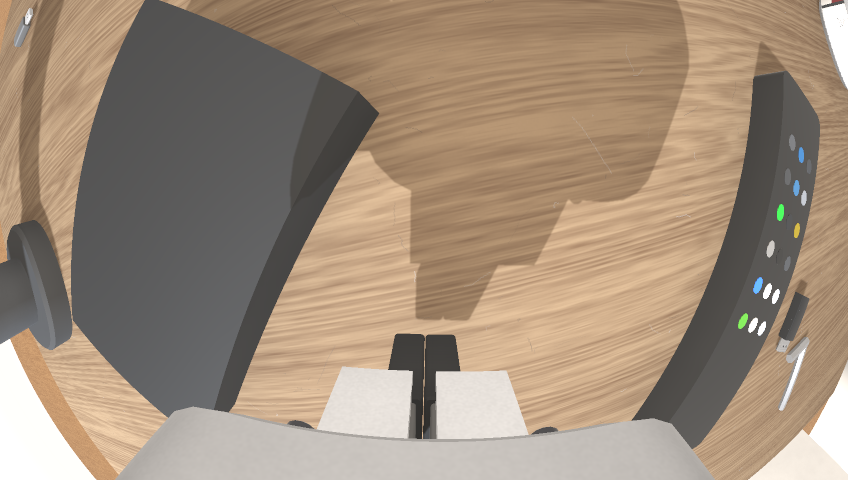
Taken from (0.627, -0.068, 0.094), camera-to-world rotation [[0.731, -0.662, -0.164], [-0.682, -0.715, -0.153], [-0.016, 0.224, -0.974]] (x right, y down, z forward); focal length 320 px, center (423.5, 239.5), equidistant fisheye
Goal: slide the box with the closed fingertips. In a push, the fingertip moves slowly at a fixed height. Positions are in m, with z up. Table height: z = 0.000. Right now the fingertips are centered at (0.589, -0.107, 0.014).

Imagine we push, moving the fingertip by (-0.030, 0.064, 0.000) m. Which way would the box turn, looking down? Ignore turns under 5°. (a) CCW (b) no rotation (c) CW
b
